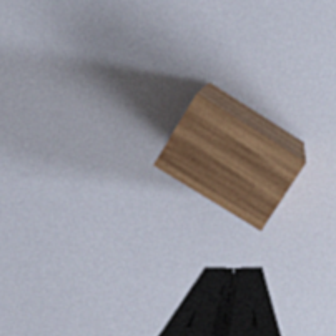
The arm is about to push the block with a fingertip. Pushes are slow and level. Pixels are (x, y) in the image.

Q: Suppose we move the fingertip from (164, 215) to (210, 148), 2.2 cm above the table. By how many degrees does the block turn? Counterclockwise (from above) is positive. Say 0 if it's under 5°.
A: -19

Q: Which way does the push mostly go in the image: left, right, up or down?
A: up
